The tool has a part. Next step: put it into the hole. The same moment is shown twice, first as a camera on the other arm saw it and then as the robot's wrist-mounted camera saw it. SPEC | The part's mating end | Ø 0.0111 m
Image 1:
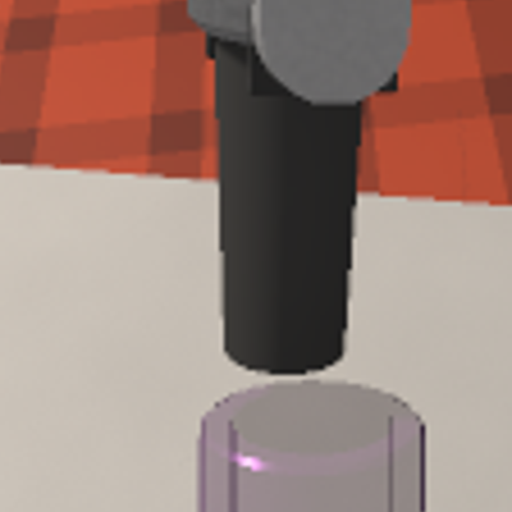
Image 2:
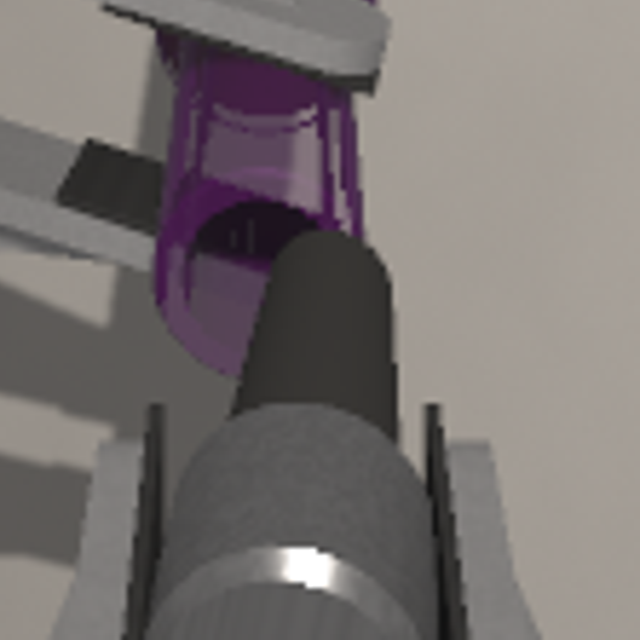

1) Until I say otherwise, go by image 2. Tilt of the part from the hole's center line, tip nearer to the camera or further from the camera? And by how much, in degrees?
0°
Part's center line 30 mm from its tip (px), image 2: (295, 608)
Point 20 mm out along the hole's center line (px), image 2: (255, 462)
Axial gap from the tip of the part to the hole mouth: 3 mm
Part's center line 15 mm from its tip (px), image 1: (288, 140)
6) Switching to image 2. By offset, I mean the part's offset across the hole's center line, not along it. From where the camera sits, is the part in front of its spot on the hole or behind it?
in front
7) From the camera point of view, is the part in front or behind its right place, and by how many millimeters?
In front, 1 mm
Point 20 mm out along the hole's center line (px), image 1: (312, 124)
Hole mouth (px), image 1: (312, 420)
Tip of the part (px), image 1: (284, 347)
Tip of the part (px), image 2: (329, 291)
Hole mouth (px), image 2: (260, 277)
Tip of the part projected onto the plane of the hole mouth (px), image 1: (284, 394)
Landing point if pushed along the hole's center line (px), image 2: (328, 265)
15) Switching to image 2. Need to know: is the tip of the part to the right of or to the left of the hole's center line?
Right
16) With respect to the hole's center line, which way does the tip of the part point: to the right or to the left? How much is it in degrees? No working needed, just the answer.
Right, 5°
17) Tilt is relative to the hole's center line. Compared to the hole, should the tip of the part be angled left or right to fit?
Left.
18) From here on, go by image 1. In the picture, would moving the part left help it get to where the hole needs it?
No
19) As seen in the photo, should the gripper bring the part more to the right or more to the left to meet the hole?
It should bring it more to the right.
